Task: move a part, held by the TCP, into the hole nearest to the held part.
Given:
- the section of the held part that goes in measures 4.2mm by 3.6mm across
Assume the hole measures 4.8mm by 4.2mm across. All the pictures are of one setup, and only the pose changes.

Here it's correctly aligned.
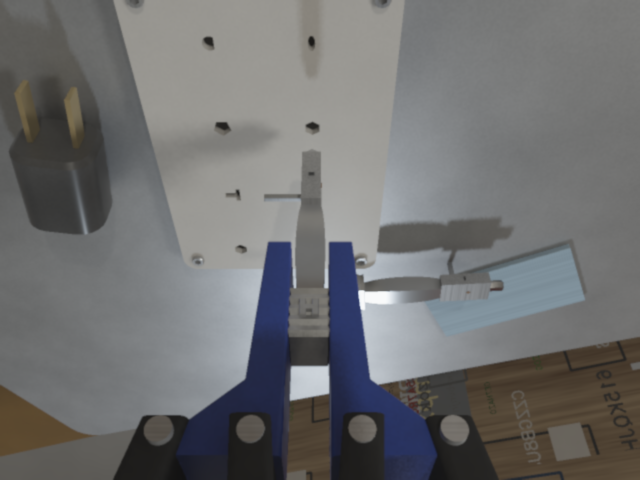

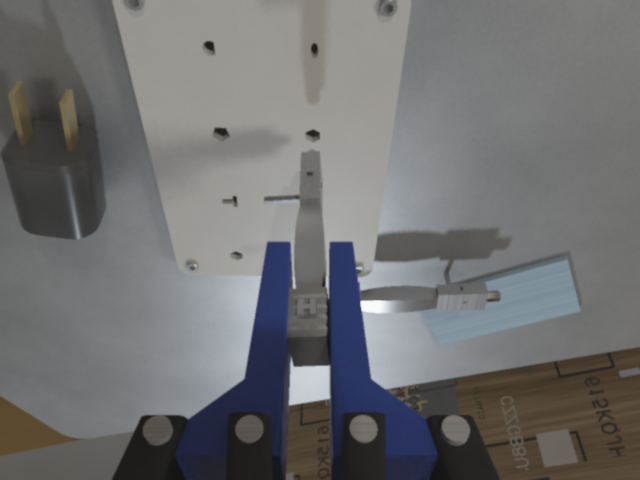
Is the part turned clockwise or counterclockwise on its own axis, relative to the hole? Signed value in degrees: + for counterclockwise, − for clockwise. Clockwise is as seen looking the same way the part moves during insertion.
6
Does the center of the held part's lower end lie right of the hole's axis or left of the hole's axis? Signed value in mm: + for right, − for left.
-0.1
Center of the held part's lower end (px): (312, 154)
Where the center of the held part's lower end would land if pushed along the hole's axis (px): (312, 136)
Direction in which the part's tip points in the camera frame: [0.00, -0.73, 0.68]

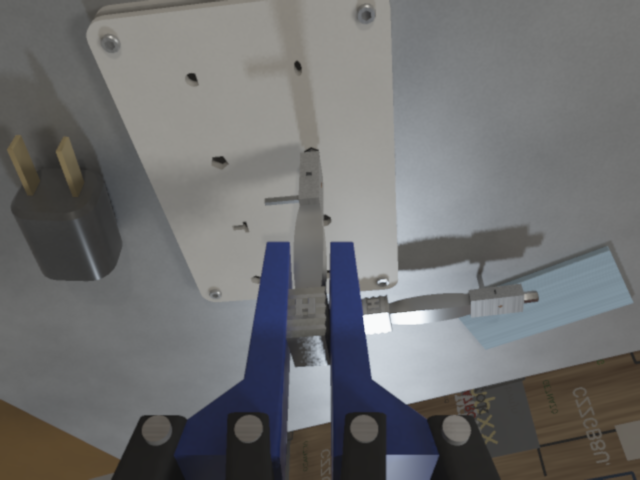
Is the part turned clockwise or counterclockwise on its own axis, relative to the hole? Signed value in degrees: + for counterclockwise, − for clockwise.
0
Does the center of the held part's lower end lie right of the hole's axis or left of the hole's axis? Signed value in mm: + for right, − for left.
0.0
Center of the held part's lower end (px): (312, 154)
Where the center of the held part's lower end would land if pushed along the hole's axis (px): (312, 153)
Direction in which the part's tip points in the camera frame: [0.00, -0.73, 0.68]

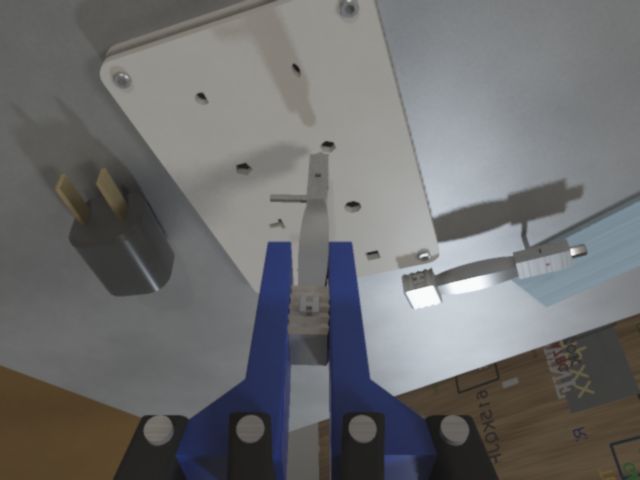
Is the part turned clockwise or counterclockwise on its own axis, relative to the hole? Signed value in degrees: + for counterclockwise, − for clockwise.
-18
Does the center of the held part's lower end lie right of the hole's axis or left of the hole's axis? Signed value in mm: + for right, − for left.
-2.3
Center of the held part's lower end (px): (320, 156)
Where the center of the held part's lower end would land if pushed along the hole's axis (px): (319, 144)
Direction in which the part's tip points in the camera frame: [0.04, -0.71, 0.70]

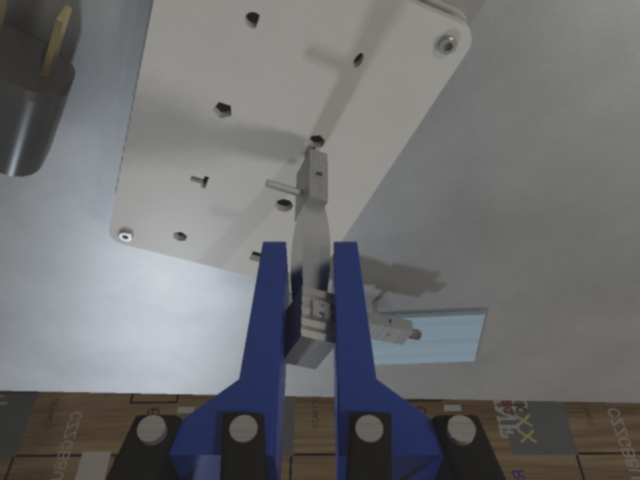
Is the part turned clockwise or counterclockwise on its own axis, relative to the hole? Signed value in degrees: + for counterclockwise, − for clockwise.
0
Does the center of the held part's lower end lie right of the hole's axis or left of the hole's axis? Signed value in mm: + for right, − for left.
-1.2
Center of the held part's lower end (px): (312, 151)
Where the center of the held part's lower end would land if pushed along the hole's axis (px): (312, 151)
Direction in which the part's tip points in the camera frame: [0.00, -0.75, 0.67]

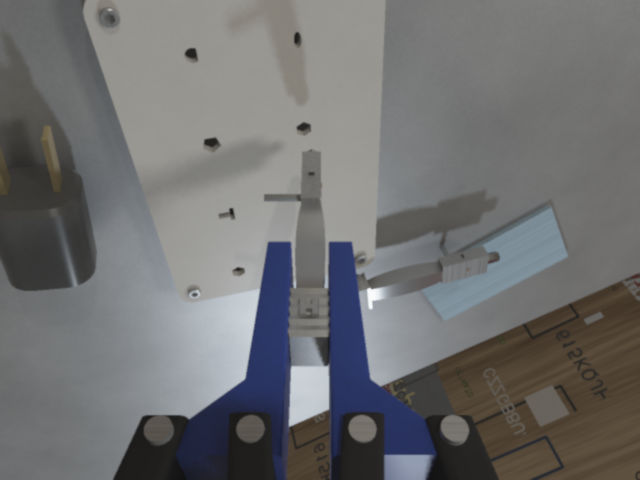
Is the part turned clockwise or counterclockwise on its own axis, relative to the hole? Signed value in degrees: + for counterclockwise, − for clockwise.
-2
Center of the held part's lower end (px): (312, 154)
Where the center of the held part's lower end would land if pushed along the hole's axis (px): (305, 137)
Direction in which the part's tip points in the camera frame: [0.00, -0.73, 0.68]

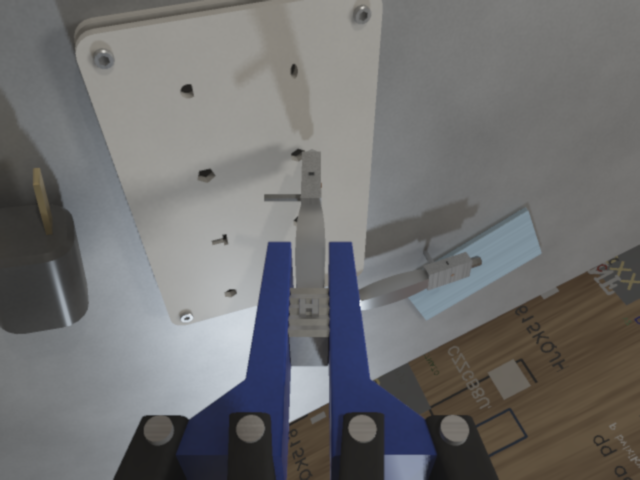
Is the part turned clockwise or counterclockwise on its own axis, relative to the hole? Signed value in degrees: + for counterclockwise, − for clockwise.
-1
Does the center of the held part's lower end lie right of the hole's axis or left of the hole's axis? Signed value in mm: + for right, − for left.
3.6
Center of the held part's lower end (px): (312, 154)
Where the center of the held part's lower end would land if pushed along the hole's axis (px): (308, 147)
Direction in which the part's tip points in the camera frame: [0.00, -0.73, 0.68]

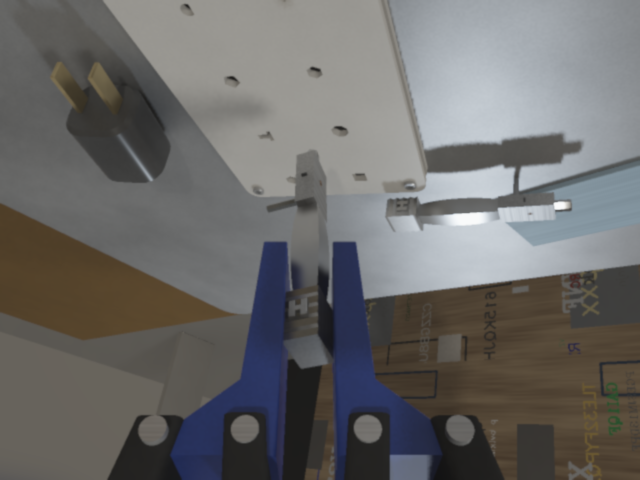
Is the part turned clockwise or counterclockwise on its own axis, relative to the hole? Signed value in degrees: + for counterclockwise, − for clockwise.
3
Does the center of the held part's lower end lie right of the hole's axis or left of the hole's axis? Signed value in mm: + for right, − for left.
3.8
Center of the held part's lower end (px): (311, 154)
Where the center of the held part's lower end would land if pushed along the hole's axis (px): (323, 93)
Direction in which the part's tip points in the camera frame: [0.00, -0.73, 0.68]
